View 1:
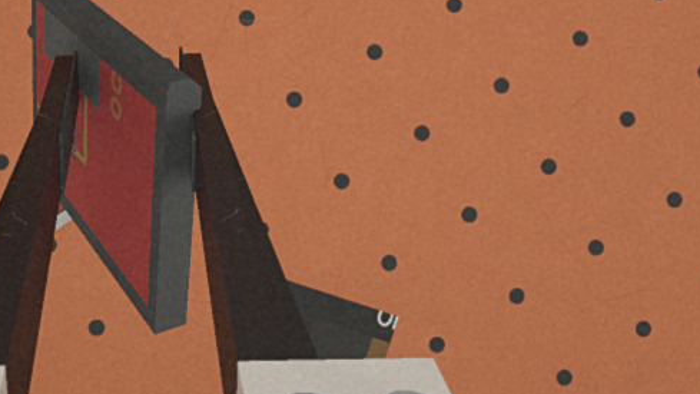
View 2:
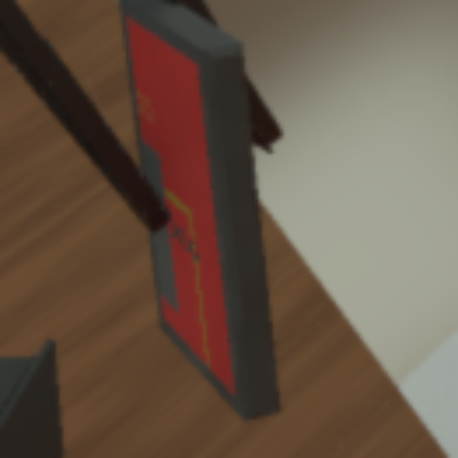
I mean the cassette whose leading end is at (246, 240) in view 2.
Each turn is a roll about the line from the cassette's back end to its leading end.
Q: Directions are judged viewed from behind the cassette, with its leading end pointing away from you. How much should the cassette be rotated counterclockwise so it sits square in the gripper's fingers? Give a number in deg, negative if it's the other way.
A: -26
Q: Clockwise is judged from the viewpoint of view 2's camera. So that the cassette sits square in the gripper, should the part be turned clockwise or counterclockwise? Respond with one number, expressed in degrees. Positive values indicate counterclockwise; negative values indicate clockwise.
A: 26
